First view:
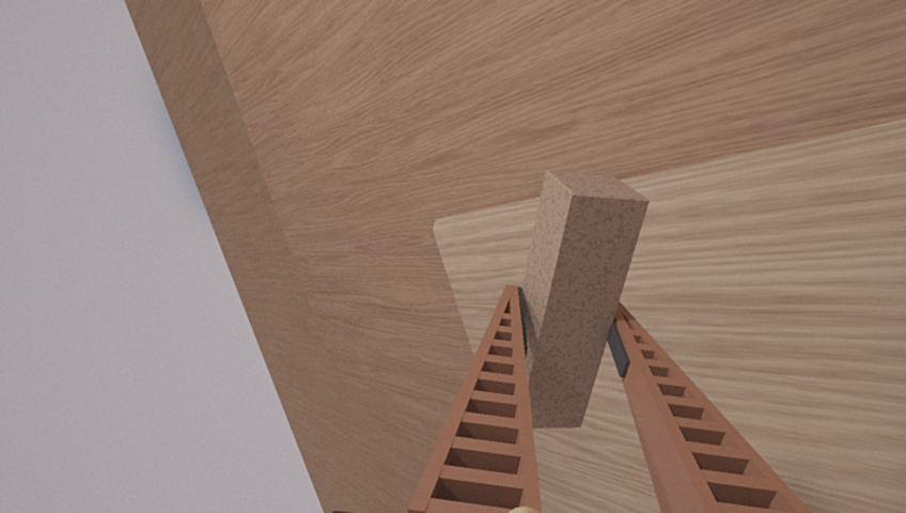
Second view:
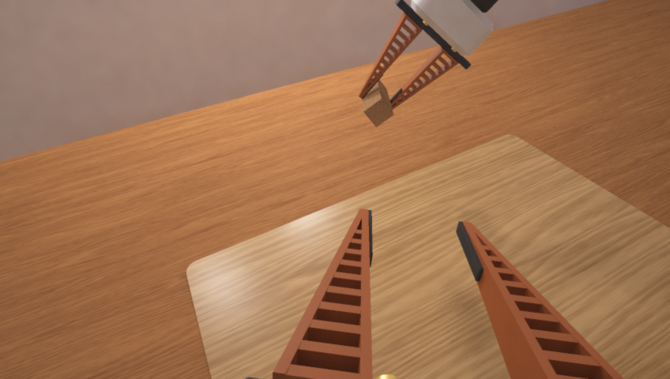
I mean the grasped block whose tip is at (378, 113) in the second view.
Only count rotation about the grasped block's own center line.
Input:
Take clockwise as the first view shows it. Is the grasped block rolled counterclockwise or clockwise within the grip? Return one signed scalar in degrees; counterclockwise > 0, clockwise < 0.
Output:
+12.9
